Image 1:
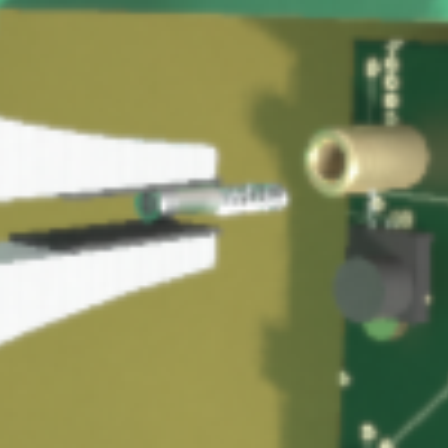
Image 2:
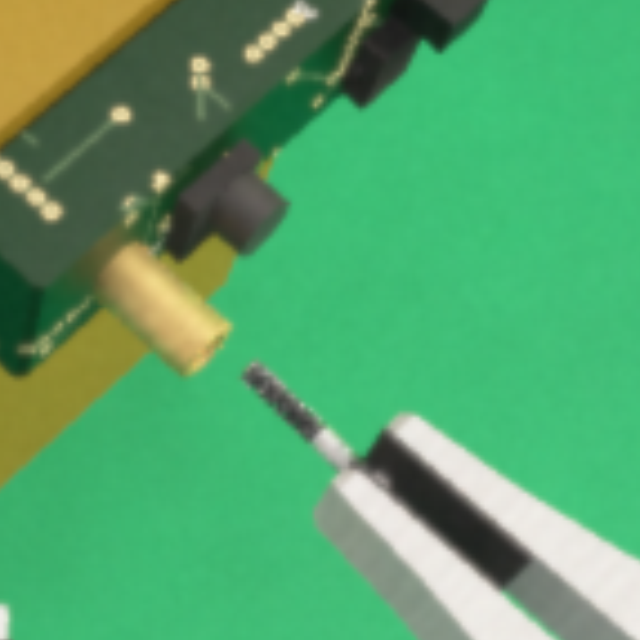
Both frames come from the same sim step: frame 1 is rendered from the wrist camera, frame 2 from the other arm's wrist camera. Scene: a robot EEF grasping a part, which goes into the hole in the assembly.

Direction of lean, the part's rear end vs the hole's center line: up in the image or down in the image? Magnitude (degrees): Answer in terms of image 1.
up, 2°
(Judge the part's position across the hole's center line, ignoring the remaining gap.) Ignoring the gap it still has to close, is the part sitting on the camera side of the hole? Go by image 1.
No
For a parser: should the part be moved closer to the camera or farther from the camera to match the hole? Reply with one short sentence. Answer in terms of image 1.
It should be moved closer to the camera.
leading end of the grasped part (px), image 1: (277, 196)
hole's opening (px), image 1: (328, 161)
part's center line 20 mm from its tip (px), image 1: (150, 202)
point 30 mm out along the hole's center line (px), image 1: (134, 176)
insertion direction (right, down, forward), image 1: [0.72, 0.00, 0.70]
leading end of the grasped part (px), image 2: (249, 368)
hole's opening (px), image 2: (207, 352)
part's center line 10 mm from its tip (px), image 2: (314, 431)
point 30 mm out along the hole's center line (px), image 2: (416, 541)
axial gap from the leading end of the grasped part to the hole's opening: 3.5 mm
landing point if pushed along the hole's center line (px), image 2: (225, 347)
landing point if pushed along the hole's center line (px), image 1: (298, 194)
